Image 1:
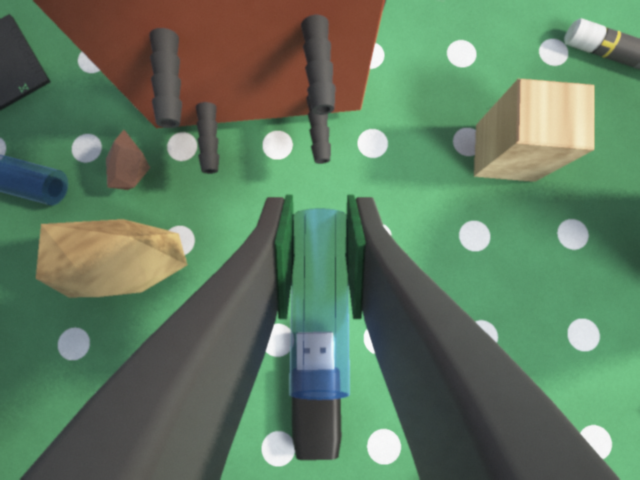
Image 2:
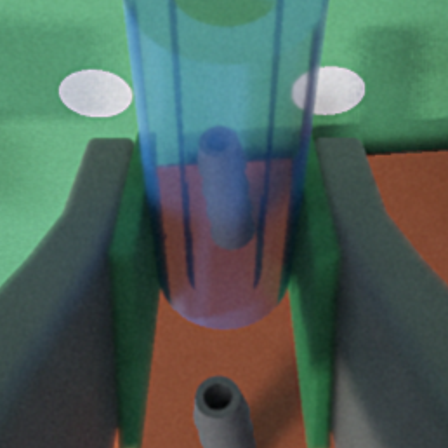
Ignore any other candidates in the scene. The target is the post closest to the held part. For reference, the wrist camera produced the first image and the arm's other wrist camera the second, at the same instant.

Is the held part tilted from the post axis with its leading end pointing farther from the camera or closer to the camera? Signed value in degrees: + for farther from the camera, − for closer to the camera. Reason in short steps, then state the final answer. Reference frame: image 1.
If it were straight, the held part would be seen about 79° from end-on
It's seen about 75° from end-on
Its back end leans 79 - 75 = 4° closer to the camera, so its leading end points farther from the camera
So: 4
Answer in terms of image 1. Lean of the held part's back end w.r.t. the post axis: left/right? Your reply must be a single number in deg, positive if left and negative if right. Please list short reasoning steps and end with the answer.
Leading end at (320, 215)
30 mm back along its center line: (319, 352)
If it were straight, that would be at (332, 350)
The difference has a component of 13.1 px left
At about 4.66 px/mm, that's 13.1 / 4.66 = 2.8 mm
Its back end leans asin(2.8 / 30) = 5° that way, so its leading end points right
So: 5
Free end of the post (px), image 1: (323, 109)
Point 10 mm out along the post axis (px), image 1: (327, 151)
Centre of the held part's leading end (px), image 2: (224, 268)
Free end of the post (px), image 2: (217, 396)
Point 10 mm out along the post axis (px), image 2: (208, 358)
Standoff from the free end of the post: 24.2 mm
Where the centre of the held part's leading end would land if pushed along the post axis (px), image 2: (244, 377)
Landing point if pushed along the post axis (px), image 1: (310, 115)
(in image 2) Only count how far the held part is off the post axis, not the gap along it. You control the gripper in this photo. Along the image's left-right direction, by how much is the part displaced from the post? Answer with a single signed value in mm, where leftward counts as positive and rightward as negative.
-3.4 mm
